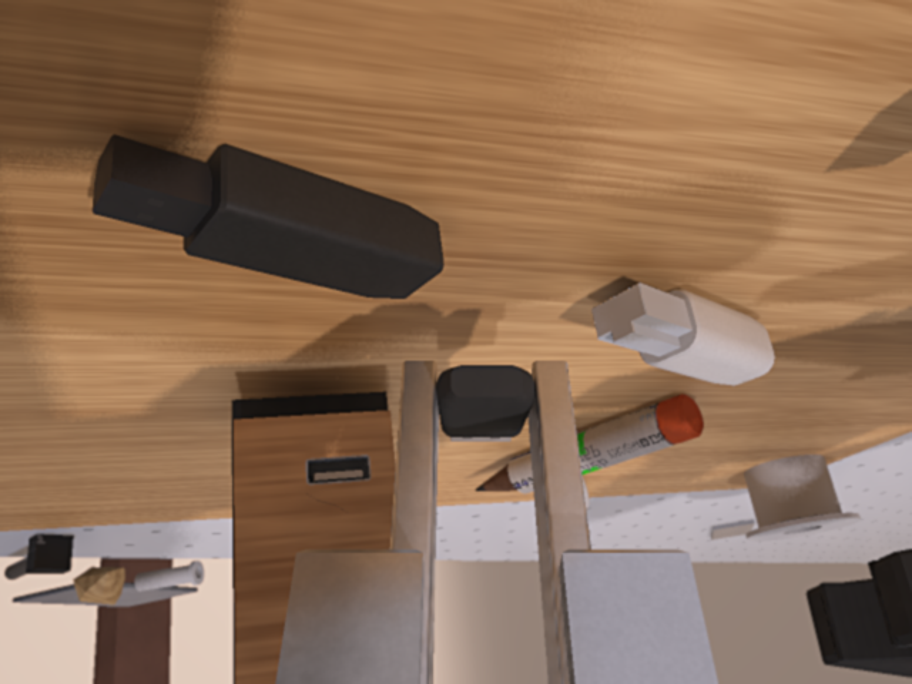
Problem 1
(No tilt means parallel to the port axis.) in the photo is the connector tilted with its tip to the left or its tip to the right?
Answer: right

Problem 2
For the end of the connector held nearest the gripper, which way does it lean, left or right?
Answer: left

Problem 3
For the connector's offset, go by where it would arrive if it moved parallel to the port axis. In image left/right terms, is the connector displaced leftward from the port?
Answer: No

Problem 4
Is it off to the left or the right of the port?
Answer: right

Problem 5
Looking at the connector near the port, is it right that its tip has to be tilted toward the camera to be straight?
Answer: Yes

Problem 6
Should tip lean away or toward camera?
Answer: toward

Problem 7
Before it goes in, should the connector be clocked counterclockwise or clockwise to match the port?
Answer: counterclockwise

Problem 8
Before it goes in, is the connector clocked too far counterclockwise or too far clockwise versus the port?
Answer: clockwise

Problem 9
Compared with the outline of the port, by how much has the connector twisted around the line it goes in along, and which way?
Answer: Clockwise, 6°.

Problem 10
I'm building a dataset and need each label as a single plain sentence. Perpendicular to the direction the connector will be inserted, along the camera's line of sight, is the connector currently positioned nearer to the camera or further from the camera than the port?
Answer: It is positioned further from the camera.

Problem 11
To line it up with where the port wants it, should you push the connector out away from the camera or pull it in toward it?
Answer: Pull in
